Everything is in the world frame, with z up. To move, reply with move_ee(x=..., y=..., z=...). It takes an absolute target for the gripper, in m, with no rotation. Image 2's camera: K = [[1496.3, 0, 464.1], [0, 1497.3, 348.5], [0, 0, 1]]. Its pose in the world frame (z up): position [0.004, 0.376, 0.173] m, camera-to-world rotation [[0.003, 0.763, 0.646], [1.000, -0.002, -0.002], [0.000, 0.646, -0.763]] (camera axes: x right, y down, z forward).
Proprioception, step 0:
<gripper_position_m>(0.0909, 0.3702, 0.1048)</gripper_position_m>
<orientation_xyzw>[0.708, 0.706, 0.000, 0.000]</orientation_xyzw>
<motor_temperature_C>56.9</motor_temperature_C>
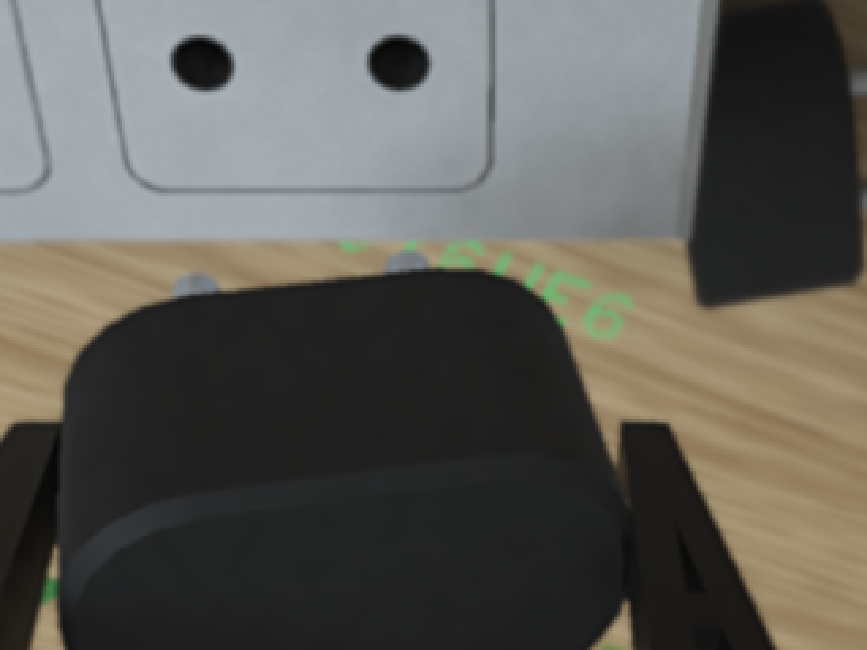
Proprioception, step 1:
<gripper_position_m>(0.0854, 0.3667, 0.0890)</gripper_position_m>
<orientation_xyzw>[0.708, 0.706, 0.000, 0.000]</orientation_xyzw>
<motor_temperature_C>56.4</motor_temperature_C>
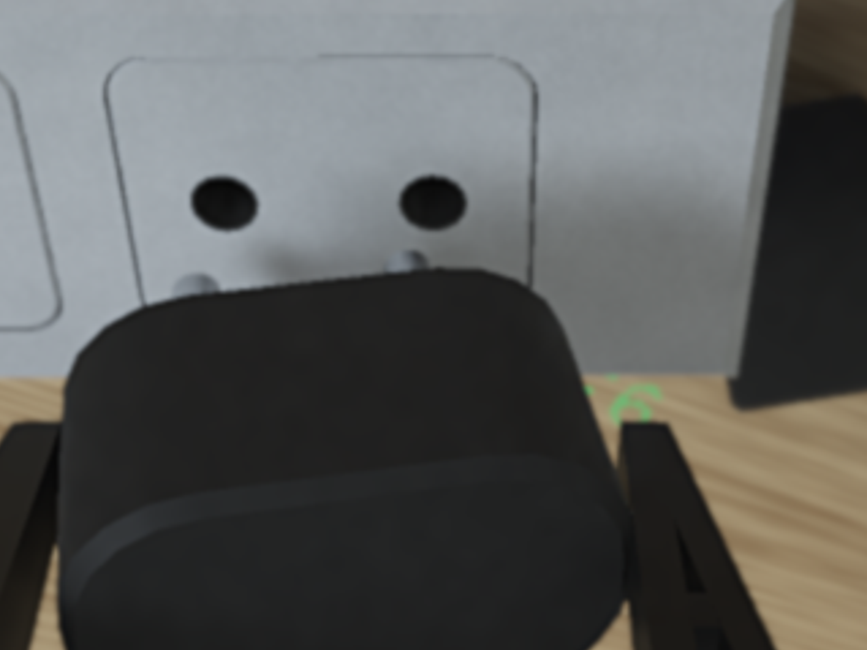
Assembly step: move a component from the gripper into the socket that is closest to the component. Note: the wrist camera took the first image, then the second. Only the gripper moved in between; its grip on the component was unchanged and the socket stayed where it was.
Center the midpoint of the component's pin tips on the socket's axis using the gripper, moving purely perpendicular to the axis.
move_ee(x=0.0809, y=0.3690, z=0.0890)
